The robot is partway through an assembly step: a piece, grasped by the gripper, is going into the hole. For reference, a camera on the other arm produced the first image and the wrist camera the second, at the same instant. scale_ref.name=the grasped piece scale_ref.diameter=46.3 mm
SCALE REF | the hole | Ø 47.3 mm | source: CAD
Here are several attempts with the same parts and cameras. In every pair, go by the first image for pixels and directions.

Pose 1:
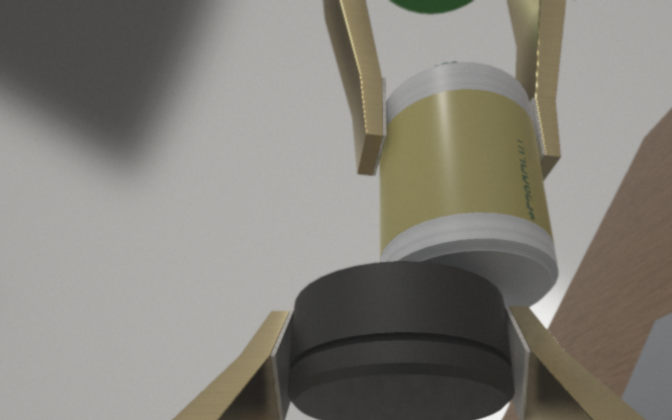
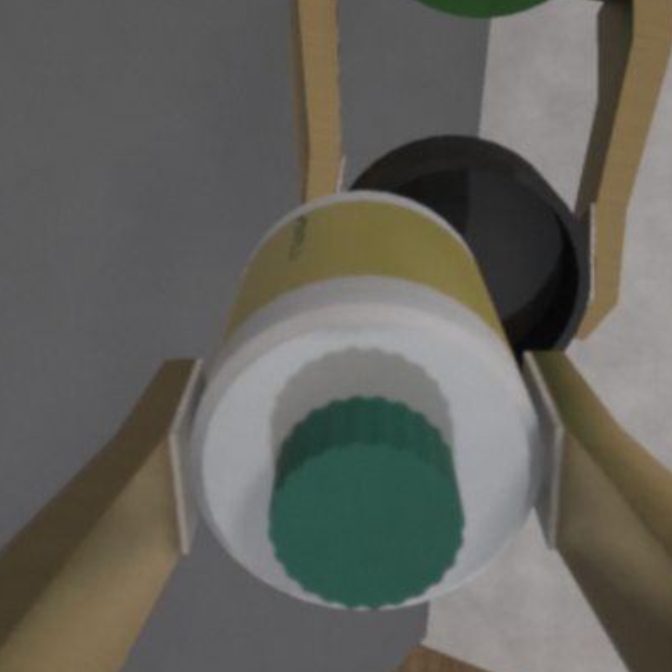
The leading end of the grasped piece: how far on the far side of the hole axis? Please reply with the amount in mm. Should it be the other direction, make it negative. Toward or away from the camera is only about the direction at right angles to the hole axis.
6.1
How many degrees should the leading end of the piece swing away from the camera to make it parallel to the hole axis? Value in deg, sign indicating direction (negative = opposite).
0.0
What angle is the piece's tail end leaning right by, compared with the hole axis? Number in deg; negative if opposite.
0.0
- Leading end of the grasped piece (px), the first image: (467, 292)
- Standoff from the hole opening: 7.7 mm

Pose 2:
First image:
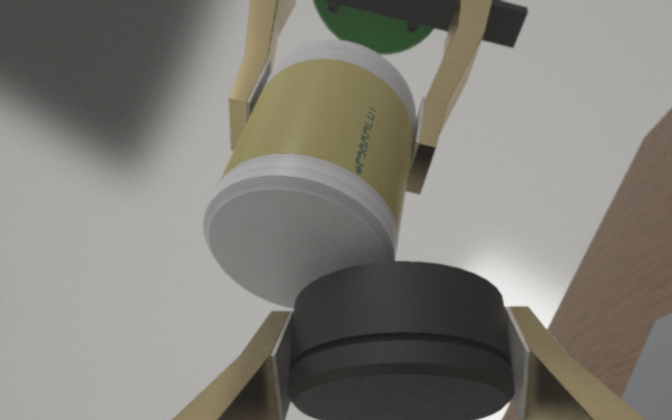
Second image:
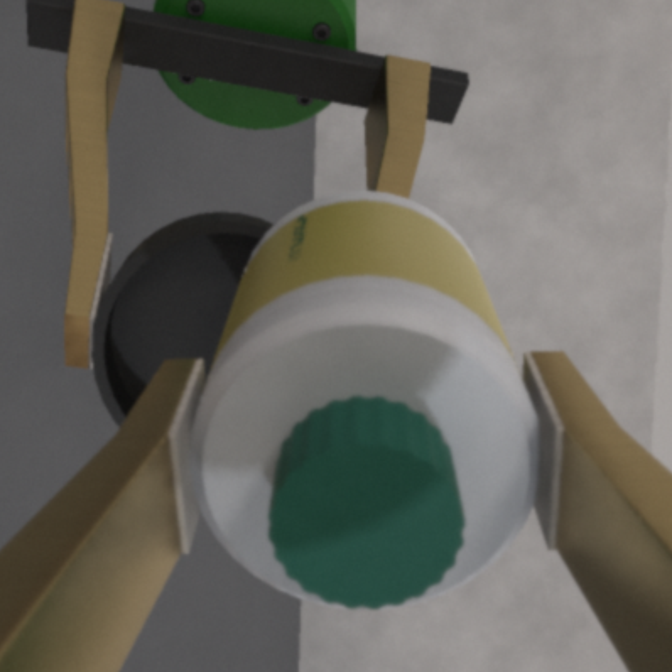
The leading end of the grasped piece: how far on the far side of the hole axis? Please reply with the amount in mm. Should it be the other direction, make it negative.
-11.8
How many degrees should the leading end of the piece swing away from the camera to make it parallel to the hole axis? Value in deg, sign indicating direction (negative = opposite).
11.3
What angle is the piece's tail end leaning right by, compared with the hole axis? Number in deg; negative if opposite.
8.4
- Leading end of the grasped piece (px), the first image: (296, 258)
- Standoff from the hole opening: 8.2 mm

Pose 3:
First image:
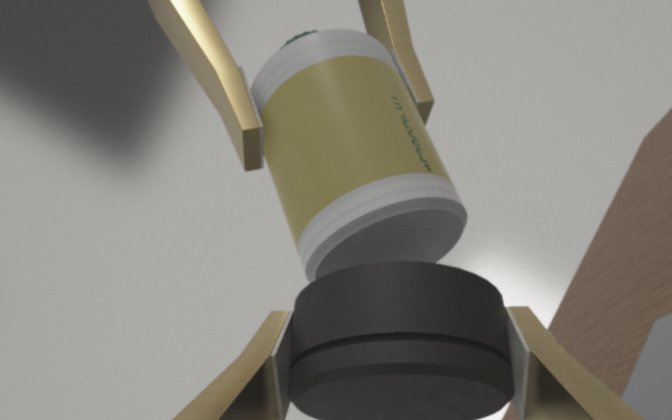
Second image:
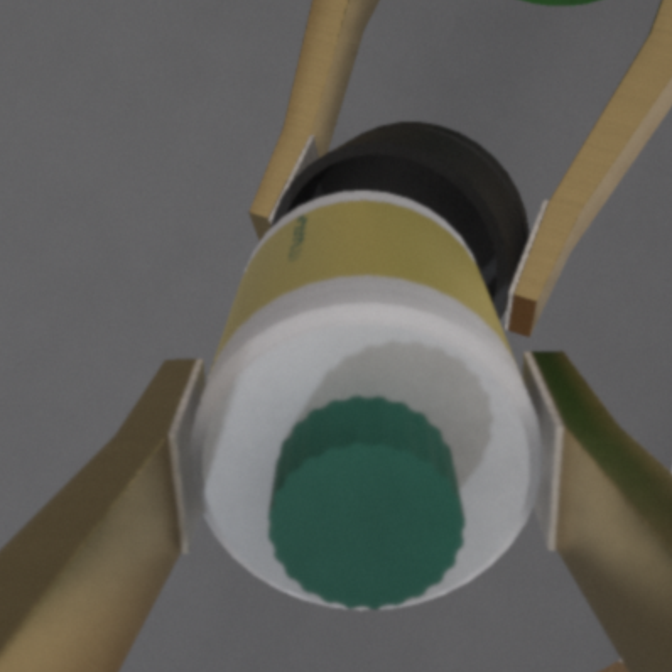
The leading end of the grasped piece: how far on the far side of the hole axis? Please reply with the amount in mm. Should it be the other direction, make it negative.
1.6
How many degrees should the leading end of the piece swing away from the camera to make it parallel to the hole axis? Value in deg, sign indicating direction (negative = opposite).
-5.1
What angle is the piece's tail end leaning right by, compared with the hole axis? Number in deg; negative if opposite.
-19.7
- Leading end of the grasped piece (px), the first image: (390, 256)
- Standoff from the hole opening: 17.4 mm
